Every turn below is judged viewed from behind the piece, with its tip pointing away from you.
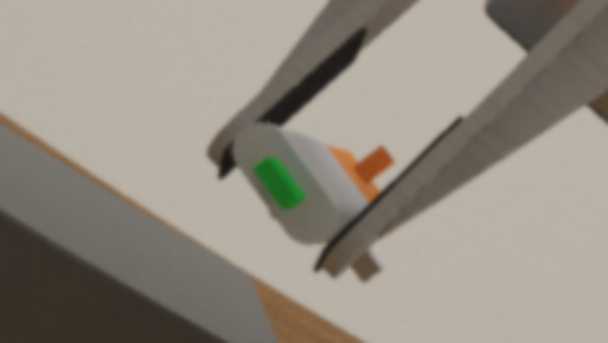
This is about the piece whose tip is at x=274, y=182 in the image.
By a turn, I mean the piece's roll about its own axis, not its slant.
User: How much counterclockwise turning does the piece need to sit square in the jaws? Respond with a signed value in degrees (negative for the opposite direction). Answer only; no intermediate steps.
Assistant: -10
